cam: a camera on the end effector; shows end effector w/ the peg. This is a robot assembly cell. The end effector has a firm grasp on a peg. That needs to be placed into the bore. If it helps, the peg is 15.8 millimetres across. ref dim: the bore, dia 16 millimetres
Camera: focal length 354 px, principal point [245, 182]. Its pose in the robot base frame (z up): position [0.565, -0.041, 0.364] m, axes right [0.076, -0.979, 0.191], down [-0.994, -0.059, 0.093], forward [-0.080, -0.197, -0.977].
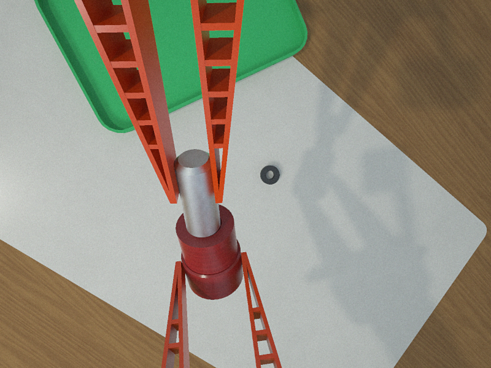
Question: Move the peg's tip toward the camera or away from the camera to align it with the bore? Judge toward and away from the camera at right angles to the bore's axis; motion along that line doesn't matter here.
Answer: Away
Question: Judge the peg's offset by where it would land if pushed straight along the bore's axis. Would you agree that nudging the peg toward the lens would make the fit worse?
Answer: Yes
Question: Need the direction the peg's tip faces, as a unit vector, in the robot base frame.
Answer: [-0.79, -0.20, -0.59]
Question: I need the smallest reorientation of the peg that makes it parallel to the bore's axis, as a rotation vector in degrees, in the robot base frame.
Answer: [-1, 0, 2]
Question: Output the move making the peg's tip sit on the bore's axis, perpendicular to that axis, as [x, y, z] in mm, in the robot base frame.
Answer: [1.9, -0.4, -2.3]
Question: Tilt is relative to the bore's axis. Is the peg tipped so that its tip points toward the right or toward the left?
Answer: Its tip points toward the left.
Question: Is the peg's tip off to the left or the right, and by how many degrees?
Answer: The left, 2°
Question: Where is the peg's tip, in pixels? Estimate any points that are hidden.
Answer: [203, 226]
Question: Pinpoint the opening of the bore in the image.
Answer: [204, 223]
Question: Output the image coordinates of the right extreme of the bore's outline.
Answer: [221, 220]
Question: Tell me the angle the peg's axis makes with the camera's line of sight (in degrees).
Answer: 41 degrees
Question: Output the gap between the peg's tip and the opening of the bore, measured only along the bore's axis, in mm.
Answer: 1.5 mm
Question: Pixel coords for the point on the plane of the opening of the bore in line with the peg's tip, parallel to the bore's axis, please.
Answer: [204, 228]
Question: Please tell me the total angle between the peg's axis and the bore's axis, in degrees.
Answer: 2 degrees
